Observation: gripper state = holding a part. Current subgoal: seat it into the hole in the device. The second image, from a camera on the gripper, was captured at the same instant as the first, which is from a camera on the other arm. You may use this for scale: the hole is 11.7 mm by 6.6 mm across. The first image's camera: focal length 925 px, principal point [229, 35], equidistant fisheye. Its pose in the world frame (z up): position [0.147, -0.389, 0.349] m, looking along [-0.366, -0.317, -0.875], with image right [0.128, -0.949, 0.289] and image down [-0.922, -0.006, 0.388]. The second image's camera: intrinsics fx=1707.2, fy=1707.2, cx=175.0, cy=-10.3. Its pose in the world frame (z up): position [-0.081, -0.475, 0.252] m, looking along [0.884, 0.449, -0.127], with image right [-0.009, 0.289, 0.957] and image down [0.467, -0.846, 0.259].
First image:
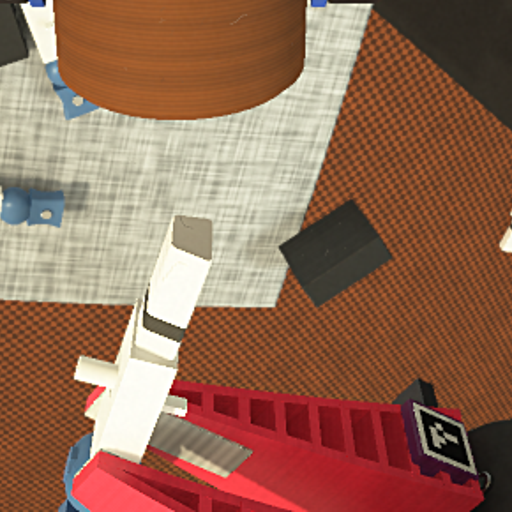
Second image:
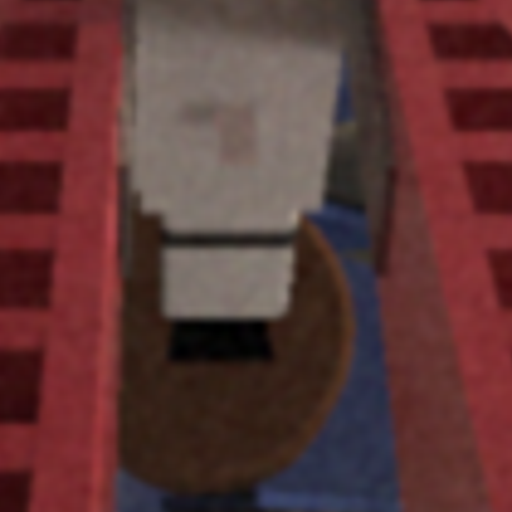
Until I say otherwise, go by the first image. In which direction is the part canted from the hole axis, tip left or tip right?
right
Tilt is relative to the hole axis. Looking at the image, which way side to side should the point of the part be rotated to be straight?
Left
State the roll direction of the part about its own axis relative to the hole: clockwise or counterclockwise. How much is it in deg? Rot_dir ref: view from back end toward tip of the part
0°
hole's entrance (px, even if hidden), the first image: [188, 72]
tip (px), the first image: [192, 235]
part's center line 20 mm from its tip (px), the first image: [156, 334]
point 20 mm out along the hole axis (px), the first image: [191, 199]
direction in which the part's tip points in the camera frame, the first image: [0.31, -0.88, -0.35]
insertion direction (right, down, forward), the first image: [0.00, -0.92, -0.39]
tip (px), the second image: [222, 287]
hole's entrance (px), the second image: [219, 331]
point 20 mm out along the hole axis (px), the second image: [221, 298]
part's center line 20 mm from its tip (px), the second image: [229, 171]
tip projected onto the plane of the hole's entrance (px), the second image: [220, 332]
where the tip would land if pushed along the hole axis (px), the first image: [188, 72]
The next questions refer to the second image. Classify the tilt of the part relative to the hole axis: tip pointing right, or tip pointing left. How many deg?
1° left
